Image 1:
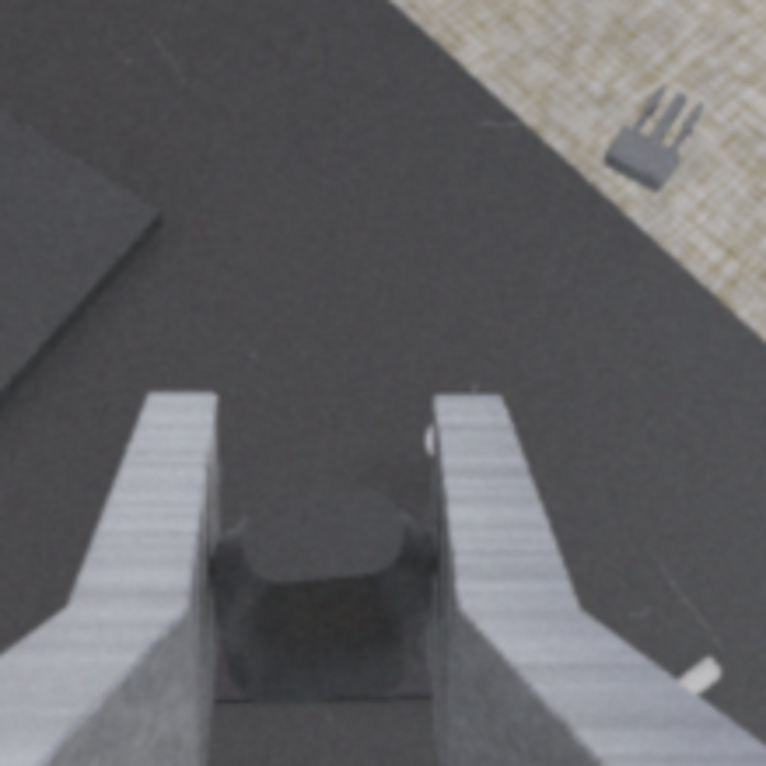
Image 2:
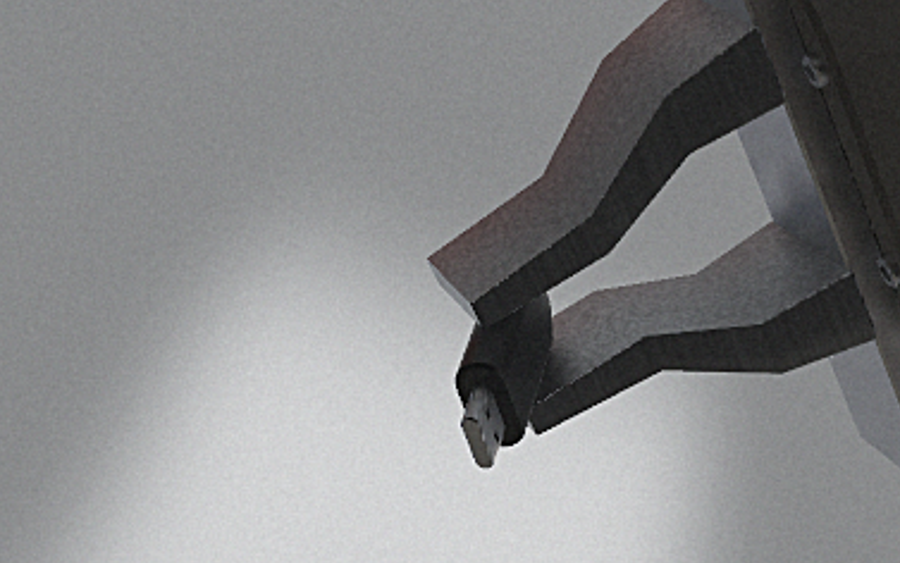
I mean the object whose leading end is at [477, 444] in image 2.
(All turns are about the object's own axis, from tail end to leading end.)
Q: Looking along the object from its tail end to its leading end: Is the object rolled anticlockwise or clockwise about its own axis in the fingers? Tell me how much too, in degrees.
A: anticlockwise, 5.8°
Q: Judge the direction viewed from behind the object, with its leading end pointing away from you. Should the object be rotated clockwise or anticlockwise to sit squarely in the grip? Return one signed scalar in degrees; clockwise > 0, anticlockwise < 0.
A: 5.8
